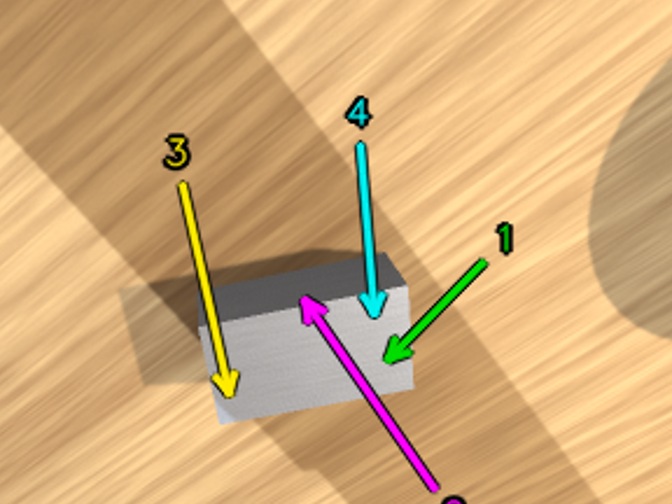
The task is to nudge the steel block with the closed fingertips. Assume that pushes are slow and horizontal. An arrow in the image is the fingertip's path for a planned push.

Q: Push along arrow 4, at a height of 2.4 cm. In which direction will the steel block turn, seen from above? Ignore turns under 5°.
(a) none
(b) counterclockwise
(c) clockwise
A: c
